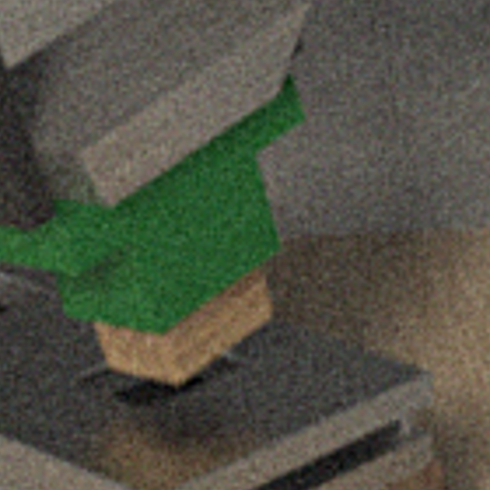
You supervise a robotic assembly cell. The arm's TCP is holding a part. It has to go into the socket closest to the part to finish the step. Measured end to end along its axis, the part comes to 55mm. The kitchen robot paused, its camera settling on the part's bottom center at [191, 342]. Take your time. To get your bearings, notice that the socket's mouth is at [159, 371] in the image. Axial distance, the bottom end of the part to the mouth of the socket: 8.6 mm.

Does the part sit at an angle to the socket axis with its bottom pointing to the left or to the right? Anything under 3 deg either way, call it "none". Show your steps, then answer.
Bottom at [191, 342]
50 mm back along its center line: [117, 93]
If it were straight, that would be at [184, 76]
The difference has a component of 66.8 px to the left
At about 5.8 px/mm, that's 66.8 / 5.8 = 11.5 mm
Its rear end leans asin(11.5 / 50) = 13° that way, so its bottom points to the right
So: Right
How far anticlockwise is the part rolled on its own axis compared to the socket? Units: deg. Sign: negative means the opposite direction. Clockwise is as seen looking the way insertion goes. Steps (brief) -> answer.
Across its bottom, its midline runs from [145, 376] to [237, 309]
Matched to the socket, that would run from [145, 376] to [237, 309]
So it's rolled about 0°
So: 0
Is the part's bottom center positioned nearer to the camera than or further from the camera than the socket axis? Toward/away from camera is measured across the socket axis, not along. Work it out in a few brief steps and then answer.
Bottom at [191, 342], socket at [159, 371]
Gap along the axis ≈ 8.6 mm
Pushed straight in, it lands at [193, 386]
Its miss has a component of 16.3 px nearer to the camera
Scale that way ≈ 2.18 px/mm
Offset = 16.3 / 2.18 = 7.5 mm
So: Nearer
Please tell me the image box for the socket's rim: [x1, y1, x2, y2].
[69, 335, 250, 408]
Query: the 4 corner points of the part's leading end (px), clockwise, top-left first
[111, 368], [203, 303], [272, 316], [179, 384]
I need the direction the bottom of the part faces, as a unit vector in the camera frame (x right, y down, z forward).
[0.31, 0.83, 0.47]
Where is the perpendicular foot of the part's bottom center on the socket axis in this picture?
[158, 328]
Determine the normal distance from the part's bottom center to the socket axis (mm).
9.6 mm
